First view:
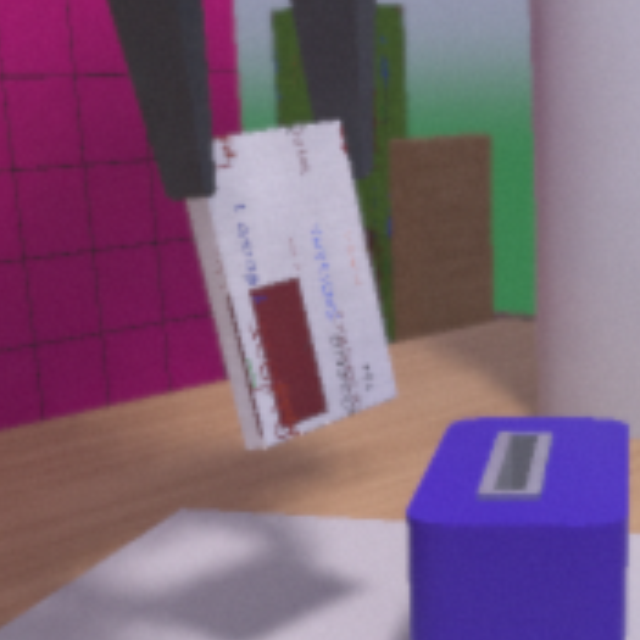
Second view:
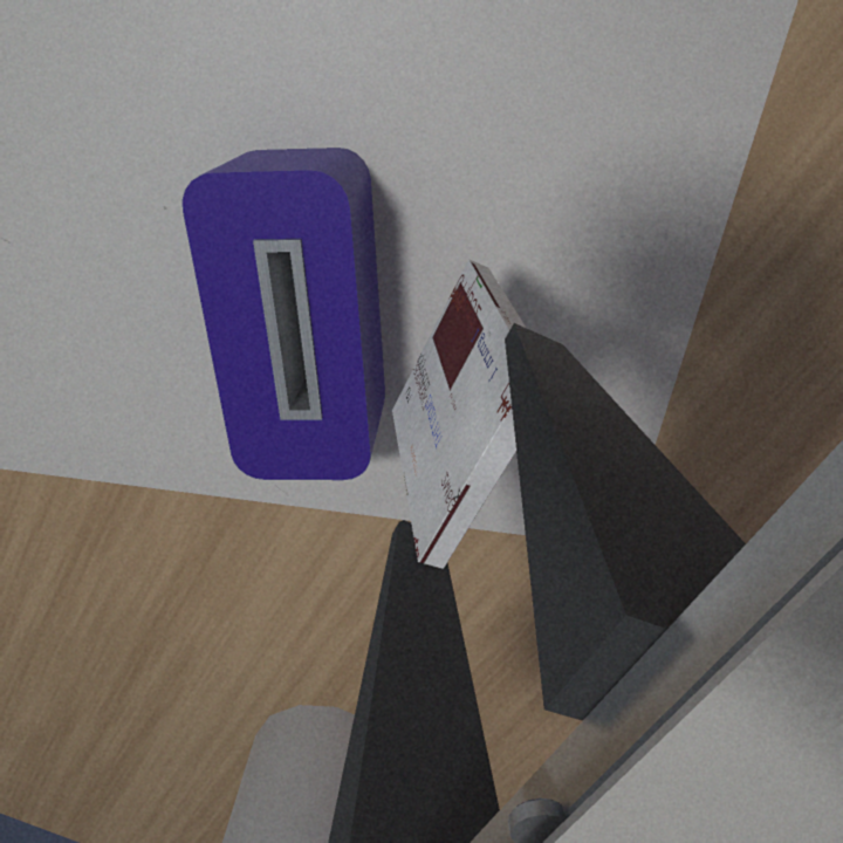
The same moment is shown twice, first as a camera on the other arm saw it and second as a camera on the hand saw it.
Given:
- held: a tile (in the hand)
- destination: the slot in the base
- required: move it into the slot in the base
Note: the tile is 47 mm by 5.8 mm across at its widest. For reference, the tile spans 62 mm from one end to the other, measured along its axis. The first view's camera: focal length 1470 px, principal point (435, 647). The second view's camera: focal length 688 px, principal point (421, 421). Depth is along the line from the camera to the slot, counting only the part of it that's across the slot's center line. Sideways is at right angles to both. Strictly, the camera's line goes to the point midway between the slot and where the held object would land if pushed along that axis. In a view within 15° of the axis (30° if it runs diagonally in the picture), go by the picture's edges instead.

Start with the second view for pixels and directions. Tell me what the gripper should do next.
Swing the tile's rear end 10.8 degrees to the left, pivoting on its leading end. Roll it 27.3 degrees anticlockwise, as seen from its rear end. Move the tile 38.4 mm to the left and 17.7 mm further from the camera. Then slide it straight in.
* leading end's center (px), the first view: (325, 422)
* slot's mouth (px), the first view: (517, 460)
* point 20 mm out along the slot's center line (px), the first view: (517, 369)
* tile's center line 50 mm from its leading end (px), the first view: (273, 189)
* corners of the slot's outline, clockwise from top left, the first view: (511, 435), (538, 435), (525, 489), (493, 489)
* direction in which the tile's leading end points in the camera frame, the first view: [0.20, 0.94, 0.29]
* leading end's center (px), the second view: (437, 342)
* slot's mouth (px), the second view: (289, 335)
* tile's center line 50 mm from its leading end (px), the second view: (472, 445)
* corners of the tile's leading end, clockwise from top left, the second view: (468, 258), (488, 267), (410, 416), (392, 410)
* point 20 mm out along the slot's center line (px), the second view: (271, 365)
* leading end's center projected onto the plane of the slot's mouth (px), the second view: (439, 330)
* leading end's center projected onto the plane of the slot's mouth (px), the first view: (327, 460)
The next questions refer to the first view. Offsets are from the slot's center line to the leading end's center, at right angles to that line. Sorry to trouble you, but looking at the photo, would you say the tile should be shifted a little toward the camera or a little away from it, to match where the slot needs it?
toward
